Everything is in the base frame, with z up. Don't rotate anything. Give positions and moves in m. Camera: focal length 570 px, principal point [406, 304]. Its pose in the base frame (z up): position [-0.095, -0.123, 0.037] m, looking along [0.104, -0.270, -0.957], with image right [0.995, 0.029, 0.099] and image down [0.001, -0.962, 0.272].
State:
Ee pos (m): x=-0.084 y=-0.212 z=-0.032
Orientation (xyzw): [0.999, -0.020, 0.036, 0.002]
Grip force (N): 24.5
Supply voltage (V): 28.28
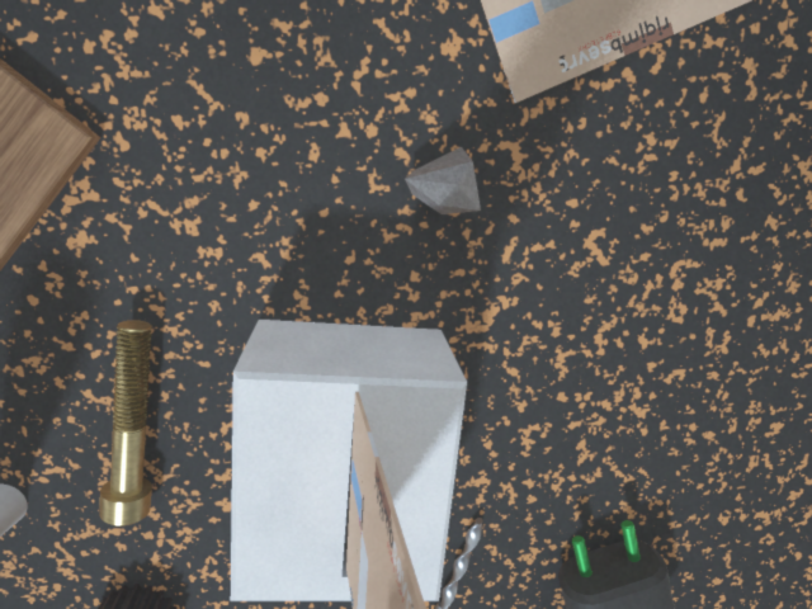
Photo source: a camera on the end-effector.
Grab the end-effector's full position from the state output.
x=-0.084 y=-0.212 z=-0.032
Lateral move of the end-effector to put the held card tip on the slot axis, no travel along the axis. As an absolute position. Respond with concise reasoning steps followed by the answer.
Now at x=-0.084 y=-0.212 z=-0.032
Move by x=0.000 y=-0.005 z=0.000
x: -0.084 + 0.000 = -0.084
y: -0.212 - 0.005 = -0.217
z: -0.032 + 0.000 = -0.032
Answer: x=-0.084 y=-0.217 z=-0.032
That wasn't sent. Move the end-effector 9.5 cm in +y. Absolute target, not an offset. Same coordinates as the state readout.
x=-0.084 y=-0.117 z=-0.032
